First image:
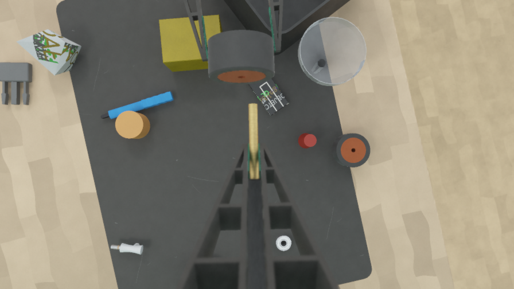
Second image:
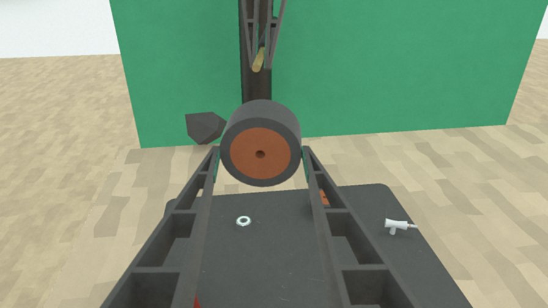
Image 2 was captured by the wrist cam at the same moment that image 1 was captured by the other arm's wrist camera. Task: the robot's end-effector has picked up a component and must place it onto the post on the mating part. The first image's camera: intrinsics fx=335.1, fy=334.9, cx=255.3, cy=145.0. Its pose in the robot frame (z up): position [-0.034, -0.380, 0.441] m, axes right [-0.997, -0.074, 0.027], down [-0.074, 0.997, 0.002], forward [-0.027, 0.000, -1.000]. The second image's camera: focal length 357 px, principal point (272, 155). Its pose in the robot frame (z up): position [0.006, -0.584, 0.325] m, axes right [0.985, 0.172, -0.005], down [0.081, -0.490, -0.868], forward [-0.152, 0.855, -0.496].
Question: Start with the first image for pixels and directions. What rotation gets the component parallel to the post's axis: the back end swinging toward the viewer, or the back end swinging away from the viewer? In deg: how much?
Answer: toward, 2.2°
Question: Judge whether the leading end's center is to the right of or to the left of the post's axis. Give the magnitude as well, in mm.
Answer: left, 5.7 mm
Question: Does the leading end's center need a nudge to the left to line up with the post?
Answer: no
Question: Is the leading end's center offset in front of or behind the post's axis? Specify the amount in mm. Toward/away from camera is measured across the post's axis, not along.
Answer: behind, 28.4 mm
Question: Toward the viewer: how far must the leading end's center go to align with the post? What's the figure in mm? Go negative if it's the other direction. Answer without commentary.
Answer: 28.4
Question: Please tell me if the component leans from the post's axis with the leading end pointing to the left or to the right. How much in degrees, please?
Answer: right, 0.7°
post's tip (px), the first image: (252, 104)
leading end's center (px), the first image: (241, 77)
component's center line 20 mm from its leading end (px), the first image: (240, 43)
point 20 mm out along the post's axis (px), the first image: (252, 64)
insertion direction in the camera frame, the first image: [0.02, 1.00, -0.01]
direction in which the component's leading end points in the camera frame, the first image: [0.03, 1.00, -0.05]
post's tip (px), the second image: (256, 68)
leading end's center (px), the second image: (263, 133)
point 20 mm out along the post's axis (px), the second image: (251, 80)
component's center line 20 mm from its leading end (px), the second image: (260, 153)
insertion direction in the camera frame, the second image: [0.08, -0.50, 0.86]
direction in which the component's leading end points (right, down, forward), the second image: [0.06, -0.54, 0.84]
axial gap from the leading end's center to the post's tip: 19.8 mm
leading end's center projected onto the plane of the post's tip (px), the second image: (267, 117)
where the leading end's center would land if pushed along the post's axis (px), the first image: (242, 110)
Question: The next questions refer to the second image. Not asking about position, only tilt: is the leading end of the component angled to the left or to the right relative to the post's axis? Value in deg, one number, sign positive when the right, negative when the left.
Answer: -1.3
